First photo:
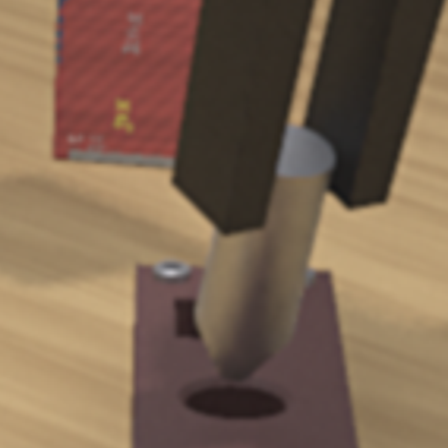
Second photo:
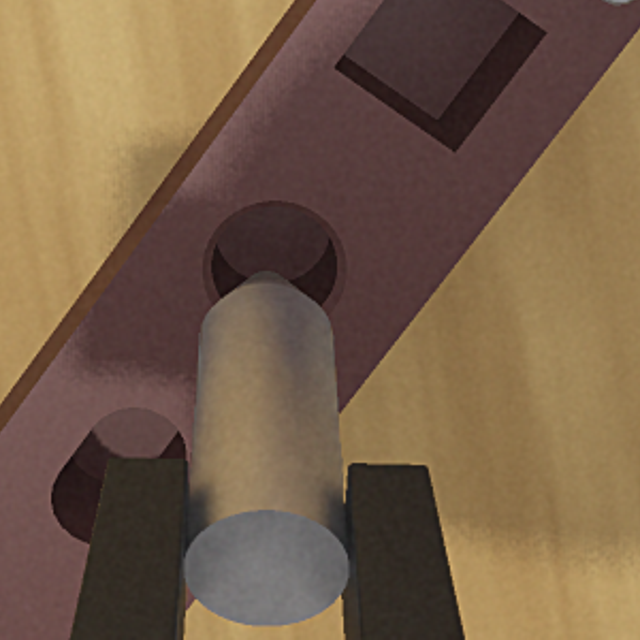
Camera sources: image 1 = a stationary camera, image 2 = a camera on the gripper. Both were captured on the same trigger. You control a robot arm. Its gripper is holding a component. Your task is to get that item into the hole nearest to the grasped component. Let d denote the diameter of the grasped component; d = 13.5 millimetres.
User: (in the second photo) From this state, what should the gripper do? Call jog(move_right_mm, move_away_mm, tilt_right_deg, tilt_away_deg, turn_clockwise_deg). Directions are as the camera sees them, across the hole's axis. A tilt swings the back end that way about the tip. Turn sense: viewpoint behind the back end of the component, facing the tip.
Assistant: jog(1.0, -0.3, 1, -16, 0)
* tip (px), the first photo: (232,372)
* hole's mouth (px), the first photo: (235,397)
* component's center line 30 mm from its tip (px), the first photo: (275,185)
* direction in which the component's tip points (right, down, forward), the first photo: [-0.19, 0.90, 0.39]
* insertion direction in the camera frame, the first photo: [-0.03, 0.98, 0.17]
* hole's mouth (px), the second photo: (274,270)
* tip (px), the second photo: (266,287)
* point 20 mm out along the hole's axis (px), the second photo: (278,352)
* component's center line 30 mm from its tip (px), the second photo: (266,513)
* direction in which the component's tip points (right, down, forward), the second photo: [0.01, -0.44, 0.90]
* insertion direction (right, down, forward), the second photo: [0.00, -0.17, 0.99]
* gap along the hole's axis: 3.9 mm
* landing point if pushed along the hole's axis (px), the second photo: (265,273)
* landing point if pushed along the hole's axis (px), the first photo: (231,399)
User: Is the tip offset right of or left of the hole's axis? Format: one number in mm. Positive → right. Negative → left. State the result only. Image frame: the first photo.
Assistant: -0.5
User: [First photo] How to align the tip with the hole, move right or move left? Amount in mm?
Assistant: right, 0.5 mm
